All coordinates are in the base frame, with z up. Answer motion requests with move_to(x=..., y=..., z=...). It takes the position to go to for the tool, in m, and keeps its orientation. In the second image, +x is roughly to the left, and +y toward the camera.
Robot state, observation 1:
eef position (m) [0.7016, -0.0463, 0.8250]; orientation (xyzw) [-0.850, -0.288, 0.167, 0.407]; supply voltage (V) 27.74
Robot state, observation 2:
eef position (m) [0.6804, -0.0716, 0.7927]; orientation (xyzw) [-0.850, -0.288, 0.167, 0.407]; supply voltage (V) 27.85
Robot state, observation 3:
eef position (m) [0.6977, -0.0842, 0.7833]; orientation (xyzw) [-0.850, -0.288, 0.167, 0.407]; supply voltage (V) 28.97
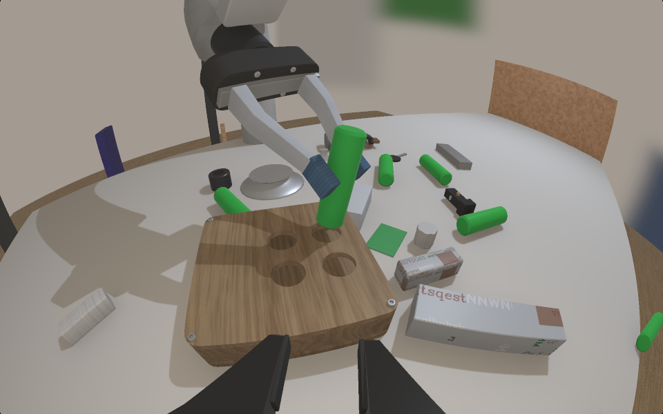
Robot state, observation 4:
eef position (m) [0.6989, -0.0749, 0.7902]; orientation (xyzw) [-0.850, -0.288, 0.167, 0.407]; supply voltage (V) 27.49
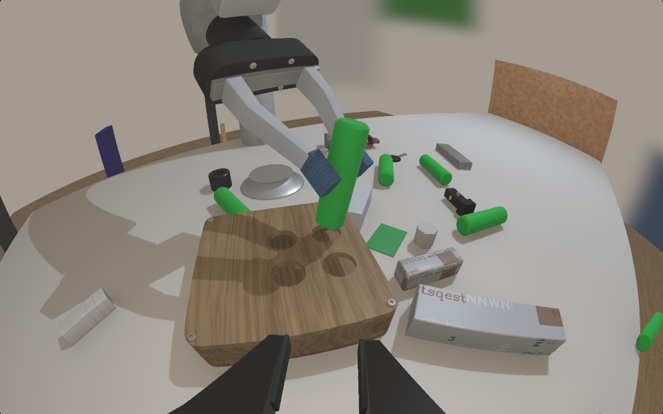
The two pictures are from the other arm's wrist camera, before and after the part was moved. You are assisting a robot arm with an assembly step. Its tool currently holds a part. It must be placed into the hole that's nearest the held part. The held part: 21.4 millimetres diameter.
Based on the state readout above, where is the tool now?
[0.6989, -0.0749, 0.7902]
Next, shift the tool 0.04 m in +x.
move_to(x=0.7389, y=-0.0749, z=0.7902)
